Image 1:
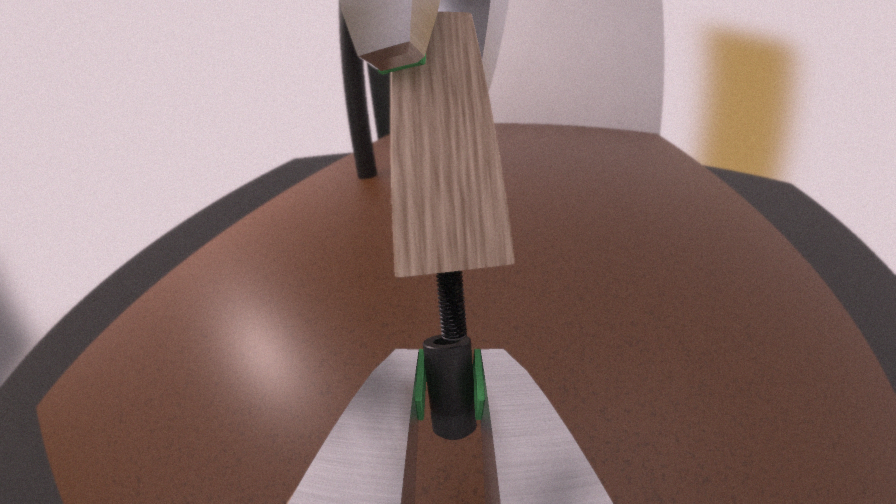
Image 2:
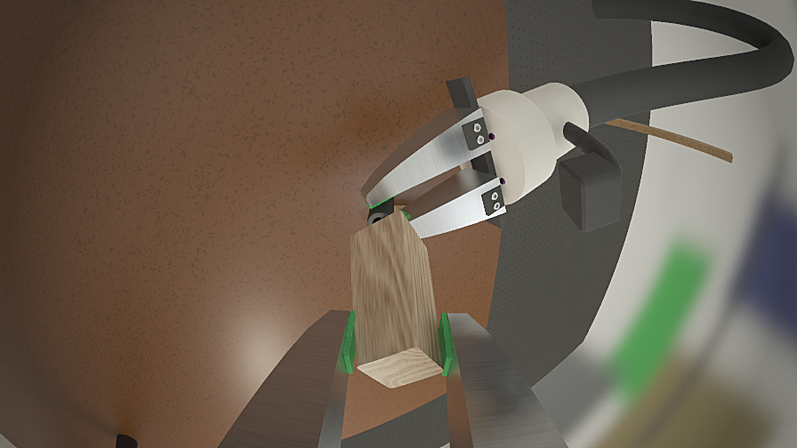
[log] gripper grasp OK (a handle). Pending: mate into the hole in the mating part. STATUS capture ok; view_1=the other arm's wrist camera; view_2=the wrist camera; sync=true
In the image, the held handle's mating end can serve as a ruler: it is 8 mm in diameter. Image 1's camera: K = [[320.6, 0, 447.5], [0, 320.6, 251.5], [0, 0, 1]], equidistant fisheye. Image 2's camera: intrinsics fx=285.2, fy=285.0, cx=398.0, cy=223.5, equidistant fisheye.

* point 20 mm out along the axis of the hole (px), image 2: [377, 245]
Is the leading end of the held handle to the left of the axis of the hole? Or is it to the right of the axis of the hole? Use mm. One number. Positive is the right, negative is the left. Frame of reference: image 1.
2.5
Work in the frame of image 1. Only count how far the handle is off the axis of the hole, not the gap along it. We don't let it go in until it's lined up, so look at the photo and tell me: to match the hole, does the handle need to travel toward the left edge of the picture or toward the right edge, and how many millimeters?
Toward the left edge, 2.5 mm
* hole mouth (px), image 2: [380, 223]
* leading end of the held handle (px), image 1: [454, 335]
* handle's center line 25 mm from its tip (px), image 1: [447, 254]
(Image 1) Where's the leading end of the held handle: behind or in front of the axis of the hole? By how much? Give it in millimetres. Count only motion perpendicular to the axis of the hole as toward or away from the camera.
5.8 mm in front
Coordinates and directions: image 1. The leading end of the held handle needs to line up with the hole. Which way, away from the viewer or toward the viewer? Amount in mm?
5.8 mm away
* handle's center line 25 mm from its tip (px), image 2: [389, 246]
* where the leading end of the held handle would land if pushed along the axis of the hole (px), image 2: [387, 217]
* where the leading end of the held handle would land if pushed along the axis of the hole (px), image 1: [455, 345]
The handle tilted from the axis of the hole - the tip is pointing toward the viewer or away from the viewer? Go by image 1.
away
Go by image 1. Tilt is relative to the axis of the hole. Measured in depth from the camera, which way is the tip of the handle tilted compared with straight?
Away from the camera
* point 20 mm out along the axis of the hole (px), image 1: [441, 278]
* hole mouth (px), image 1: [446, 340]
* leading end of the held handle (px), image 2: [387, 220]
